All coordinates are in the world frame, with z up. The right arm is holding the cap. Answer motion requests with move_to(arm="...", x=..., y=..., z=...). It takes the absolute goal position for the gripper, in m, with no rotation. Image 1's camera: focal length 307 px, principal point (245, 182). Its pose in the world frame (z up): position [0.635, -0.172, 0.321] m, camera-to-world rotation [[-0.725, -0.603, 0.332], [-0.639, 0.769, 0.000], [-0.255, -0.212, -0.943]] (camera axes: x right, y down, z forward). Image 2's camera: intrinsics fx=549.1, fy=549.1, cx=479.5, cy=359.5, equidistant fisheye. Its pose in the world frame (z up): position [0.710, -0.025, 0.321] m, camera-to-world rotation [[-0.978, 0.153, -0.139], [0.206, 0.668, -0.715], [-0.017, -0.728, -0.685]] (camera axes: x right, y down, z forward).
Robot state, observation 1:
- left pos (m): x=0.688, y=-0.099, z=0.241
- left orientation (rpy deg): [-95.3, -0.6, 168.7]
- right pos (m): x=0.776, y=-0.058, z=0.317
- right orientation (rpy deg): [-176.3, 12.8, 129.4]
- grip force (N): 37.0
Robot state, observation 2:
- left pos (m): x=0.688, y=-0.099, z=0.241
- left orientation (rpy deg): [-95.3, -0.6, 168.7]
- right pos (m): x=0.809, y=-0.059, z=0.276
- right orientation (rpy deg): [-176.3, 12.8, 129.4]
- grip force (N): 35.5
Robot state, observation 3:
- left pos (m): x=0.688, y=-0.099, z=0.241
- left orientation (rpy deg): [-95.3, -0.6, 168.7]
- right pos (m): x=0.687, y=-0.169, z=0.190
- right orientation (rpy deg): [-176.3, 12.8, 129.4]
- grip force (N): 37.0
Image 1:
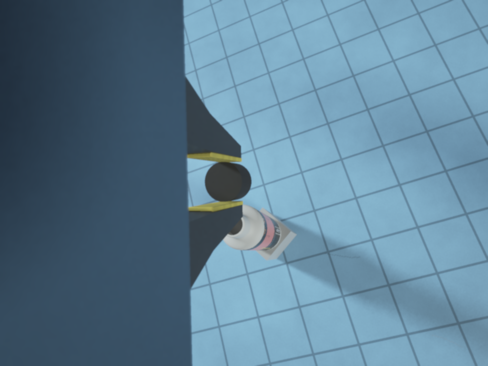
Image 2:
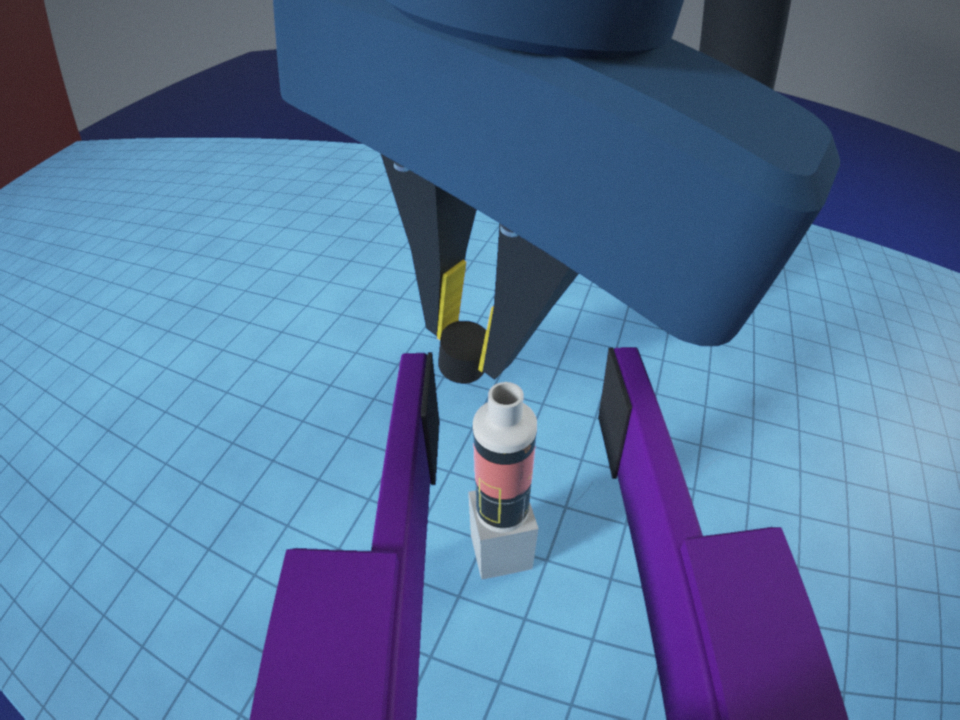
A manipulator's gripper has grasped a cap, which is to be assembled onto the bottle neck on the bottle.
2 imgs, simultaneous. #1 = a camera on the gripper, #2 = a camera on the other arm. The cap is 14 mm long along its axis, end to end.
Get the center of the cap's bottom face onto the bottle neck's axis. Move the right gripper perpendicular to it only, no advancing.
move_to(arm="right", x=0.674, y=-0.153, z=0.190)
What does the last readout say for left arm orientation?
[-95.3, -0.6, 168.7]
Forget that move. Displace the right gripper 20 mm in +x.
move_to(arm="right", x=0.707, y=-0.169, z=0.190)
